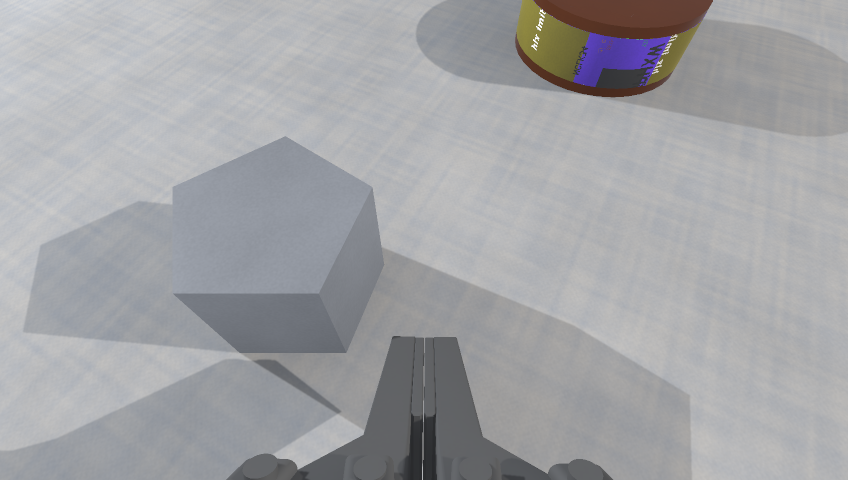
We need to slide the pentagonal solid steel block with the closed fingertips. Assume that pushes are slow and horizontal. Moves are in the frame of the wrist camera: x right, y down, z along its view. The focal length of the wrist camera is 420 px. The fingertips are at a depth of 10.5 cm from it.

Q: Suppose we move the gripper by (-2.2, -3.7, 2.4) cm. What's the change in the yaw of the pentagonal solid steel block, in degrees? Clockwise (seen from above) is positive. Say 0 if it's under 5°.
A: -15

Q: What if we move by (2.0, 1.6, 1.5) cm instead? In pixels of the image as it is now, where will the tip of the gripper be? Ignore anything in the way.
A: (494, 411)

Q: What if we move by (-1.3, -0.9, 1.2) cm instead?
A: (377, 326)

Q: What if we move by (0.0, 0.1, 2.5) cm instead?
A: (424, 350)

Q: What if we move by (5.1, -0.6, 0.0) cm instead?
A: (629, 347)

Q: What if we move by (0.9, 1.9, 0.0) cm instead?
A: (460, 447)
